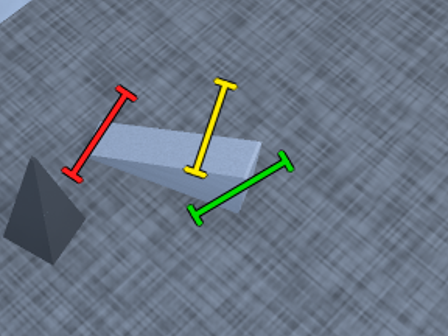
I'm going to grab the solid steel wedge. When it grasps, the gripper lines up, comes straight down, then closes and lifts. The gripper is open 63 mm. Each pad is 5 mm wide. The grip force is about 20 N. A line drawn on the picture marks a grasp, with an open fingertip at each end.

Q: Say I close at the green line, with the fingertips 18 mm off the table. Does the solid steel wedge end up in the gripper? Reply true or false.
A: false
